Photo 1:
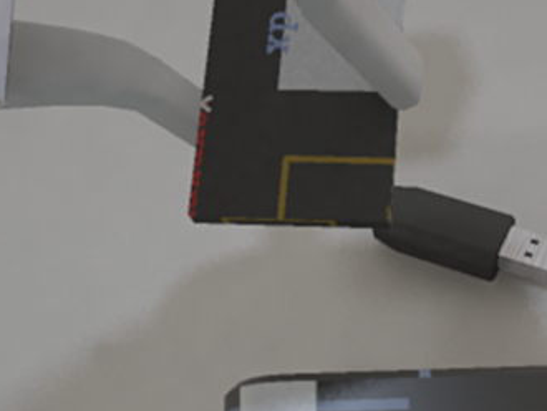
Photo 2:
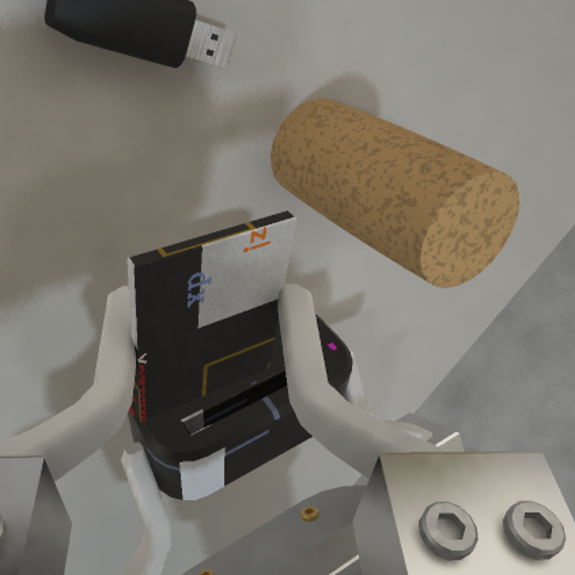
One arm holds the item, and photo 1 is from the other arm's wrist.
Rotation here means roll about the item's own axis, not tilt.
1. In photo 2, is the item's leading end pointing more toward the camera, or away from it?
away

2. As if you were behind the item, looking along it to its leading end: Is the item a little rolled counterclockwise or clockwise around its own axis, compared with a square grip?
counterclockwise

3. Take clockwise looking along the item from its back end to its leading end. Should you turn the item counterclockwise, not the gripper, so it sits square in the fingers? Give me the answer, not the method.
no

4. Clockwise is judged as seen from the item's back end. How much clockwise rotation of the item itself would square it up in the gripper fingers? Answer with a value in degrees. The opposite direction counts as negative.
29
